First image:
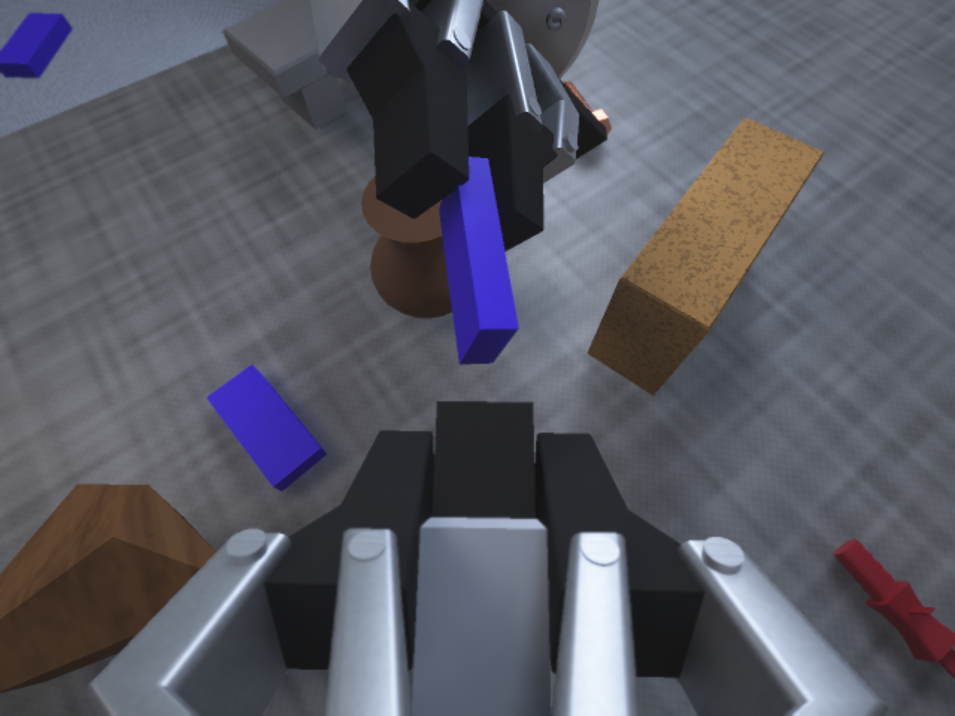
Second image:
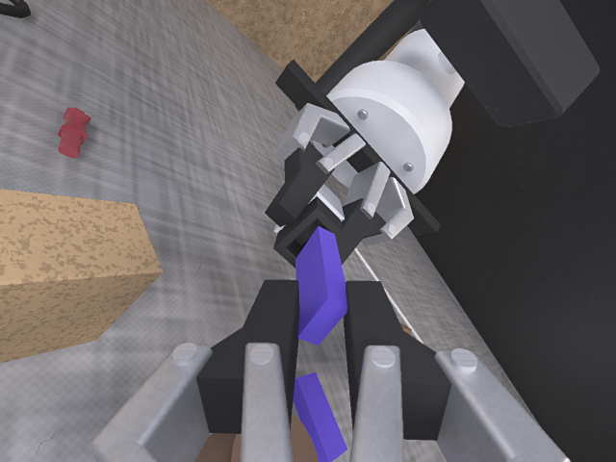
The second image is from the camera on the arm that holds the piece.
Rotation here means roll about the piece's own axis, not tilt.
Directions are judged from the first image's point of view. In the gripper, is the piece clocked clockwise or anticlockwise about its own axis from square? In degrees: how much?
anticlockwise, 31 degrees
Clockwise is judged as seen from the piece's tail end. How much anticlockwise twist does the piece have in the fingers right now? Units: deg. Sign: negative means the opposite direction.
-31
